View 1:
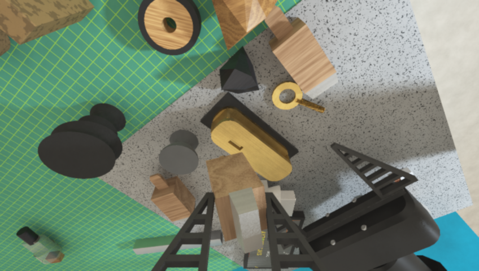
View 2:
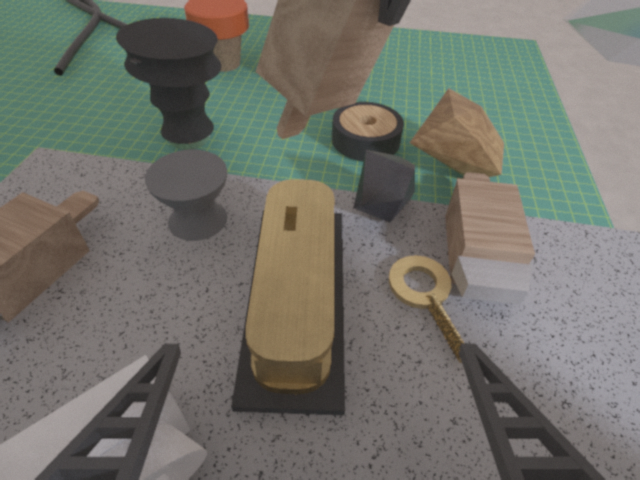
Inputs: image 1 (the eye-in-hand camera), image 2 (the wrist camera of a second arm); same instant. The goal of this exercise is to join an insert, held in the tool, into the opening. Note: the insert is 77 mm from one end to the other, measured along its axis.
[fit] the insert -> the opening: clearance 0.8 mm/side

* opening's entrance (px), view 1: [235, 144]
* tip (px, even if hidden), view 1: [222, 161]
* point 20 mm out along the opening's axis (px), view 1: [236, 159]
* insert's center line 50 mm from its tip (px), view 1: [237, 198]
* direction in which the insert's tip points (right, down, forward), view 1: [-0.24, -0.33, 0.91]
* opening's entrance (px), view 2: [290, 218]
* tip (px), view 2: [288, 135]
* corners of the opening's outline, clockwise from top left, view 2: [285, 206], [297, 206], [295, 231], [283, 230]
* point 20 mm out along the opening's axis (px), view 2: [289, 180]
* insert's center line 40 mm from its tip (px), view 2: [328, 35]
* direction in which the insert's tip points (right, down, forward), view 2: [-0.37, 0.64, 0.67]
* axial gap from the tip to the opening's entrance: 31.1 mm
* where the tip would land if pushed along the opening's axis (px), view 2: [290, 196]
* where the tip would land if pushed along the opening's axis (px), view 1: [223, 137]
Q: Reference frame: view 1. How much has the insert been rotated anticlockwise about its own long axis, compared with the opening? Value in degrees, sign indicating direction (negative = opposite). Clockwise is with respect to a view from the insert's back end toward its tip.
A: -41
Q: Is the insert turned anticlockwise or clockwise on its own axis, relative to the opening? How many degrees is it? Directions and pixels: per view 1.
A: clockwise, 41°
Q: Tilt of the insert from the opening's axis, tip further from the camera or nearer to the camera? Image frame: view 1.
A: further
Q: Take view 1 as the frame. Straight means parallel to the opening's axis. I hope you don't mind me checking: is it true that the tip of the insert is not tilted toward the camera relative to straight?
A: Yes
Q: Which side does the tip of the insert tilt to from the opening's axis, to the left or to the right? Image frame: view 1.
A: left
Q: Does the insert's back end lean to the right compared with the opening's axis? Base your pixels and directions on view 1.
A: yes
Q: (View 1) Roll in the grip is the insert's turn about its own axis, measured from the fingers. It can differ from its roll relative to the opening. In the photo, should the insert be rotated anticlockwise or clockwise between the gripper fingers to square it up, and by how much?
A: It should be rotated 8° clockwise between the fingers.
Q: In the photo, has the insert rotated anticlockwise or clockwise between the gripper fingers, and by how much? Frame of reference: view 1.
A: It has rotated 8° anticlockwise between the fingers.
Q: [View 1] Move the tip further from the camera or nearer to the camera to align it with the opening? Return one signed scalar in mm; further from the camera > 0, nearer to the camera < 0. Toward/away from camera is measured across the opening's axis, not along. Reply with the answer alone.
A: 8.1
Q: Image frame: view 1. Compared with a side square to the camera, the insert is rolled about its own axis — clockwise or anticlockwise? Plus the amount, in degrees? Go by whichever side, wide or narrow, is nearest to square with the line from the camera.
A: clockwise, 11°
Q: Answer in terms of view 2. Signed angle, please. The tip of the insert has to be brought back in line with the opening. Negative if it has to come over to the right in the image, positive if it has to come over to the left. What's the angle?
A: -20°
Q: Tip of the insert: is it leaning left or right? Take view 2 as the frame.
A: Left.
